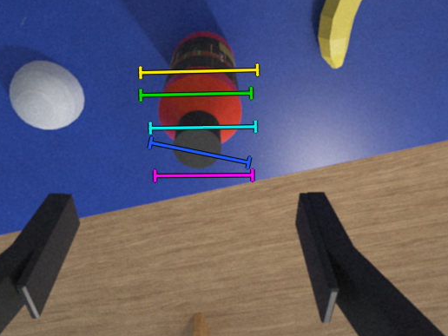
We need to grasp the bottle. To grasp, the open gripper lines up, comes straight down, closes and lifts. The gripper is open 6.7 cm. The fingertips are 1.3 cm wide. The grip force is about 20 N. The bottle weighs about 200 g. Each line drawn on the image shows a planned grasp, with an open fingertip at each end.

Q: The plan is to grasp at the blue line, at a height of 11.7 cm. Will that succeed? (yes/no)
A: no
